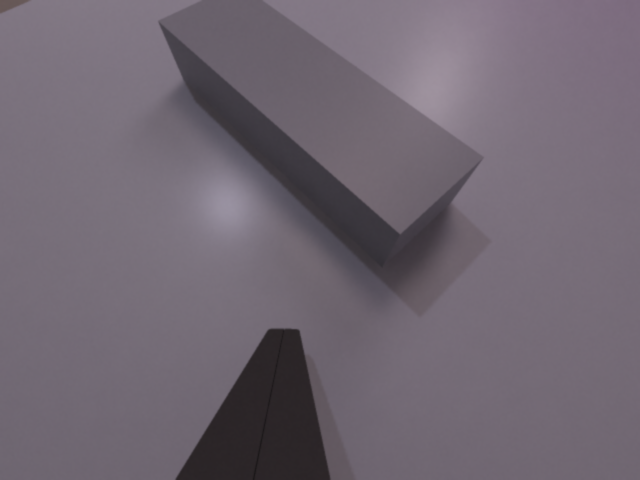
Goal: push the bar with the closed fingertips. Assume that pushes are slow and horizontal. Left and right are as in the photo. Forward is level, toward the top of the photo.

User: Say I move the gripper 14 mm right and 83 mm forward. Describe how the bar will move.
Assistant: It slides, and turns counterclockwise by about 25° (seen from above).
